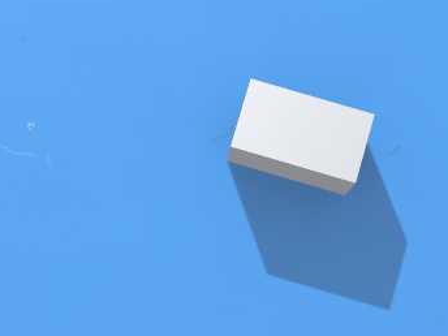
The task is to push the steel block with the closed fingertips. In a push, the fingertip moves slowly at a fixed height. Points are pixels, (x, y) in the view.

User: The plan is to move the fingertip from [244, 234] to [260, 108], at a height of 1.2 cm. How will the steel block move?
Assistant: It slides, and turns clockwise by about 40° (seen from above).
